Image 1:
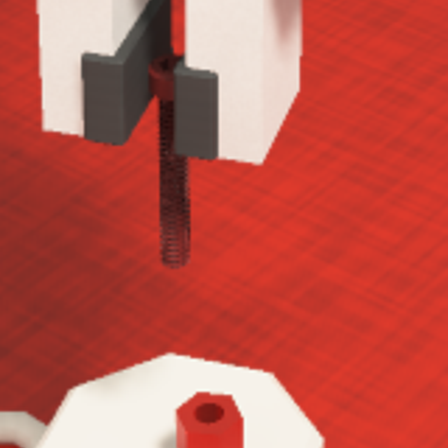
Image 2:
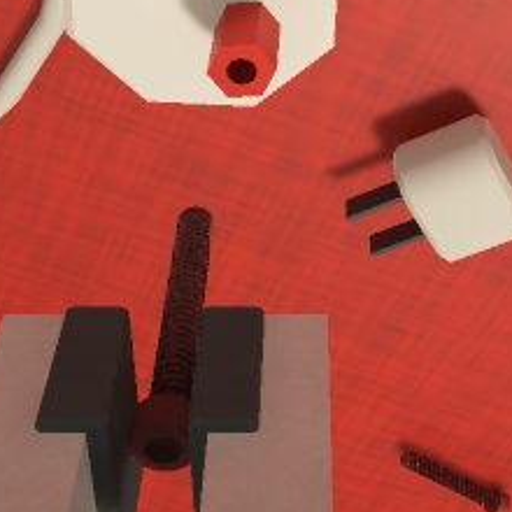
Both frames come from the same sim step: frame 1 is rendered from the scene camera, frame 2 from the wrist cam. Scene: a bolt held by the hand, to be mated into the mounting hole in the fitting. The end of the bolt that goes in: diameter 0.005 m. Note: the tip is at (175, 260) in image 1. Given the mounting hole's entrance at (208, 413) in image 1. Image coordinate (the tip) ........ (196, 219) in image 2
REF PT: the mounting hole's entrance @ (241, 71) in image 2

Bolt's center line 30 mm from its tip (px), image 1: (173, 104)
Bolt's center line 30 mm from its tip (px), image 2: (171, 394)
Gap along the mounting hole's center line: 3.3 cm
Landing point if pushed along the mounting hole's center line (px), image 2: (219, 80)
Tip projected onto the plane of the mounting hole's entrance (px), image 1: (184, 416)
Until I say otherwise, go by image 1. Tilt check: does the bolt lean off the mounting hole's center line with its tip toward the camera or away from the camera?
Toward
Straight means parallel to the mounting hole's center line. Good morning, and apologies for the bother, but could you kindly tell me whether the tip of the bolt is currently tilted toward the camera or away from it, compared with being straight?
Toward
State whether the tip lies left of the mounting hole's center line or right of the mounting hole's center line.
Left
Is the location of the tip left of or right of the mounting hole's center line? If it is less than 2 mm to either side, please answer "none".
Left
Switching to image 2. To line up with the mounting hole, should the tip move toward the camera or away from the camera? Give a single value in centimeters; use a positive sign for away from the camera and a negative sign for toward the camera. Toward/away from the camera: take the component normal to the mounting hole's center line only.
-0.2
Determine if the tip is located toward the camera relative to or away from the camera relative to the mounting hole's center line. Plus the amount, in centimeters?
Away, 0.2 cm
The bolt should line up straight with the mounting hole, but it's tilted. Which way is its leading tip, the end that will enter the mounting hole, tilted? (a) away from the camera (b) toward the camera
a
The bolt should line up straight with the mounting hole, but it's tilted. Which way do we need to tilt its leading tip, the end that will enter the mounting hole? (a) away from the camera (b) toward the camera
b
